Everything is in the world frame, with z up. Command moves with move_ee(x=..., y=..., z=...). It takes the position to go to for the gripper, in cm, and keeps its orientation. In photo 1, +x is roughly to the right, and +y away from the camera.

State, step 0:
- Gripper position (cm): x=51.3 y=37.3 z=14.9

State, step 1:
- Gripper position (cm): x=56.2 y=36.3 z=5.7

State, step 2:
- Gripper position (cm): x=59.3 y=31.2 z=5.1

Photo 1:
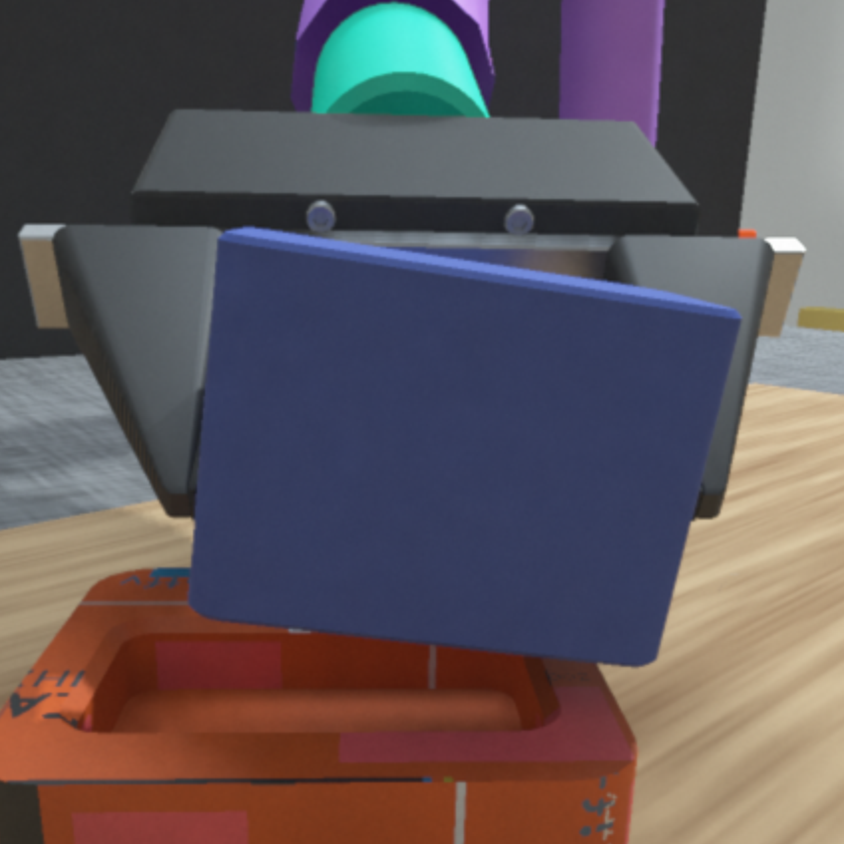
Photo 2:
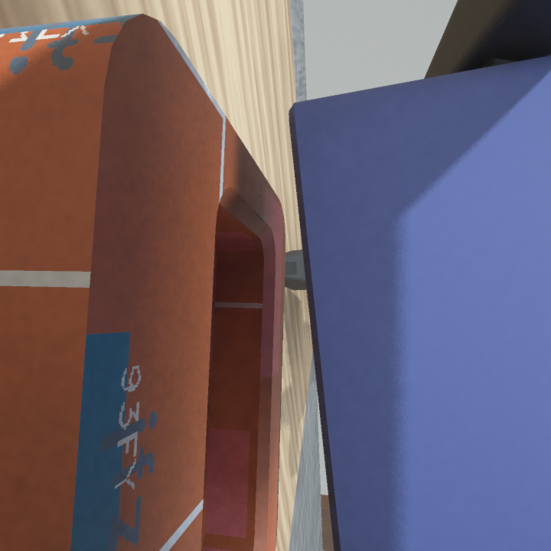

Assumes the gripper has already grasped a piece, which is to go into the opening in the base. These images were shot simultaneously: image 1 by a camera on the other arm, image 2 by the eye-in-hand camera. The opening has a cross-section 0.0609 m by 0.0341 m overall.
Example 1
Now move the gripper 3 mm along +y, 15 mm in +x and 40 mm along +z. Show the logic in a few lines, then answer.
Now at x=59.3 y=31.2 z=5.1
Move by x=1.5 y=0.3 z=4.0
x: 59.3 + 1.5 = 60.8
y: 31.2 + 0.3 = 31.5
z: 5.1 + 4.0 = 9.1
Answer: move_ee(x=60.8, y=31.5, z=9.1)
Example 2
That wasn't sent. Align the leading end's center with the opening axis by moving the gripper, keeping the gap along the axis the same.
move_ee(x=57.9, y=31.3, z=5.1)
